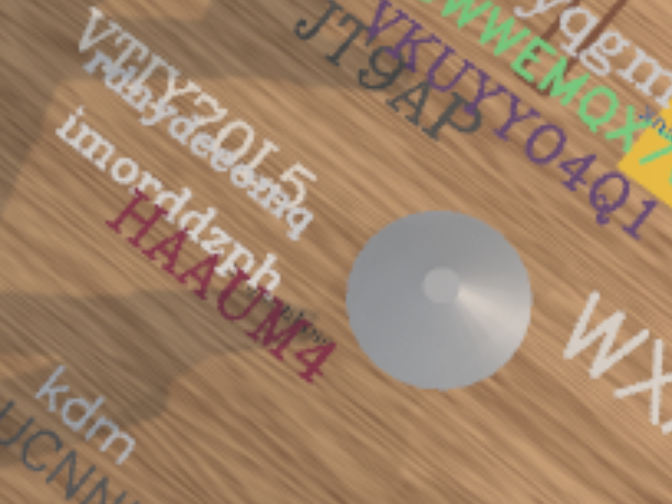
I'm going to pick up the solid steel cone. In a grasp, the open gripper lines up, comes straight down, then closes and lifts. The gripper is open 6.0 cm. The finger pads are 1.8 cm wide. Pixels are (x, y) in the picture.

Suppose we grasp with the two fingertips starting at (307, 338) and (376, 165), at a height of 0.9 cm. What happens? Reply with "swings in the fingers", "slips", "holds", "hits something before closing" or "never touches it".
never touches it
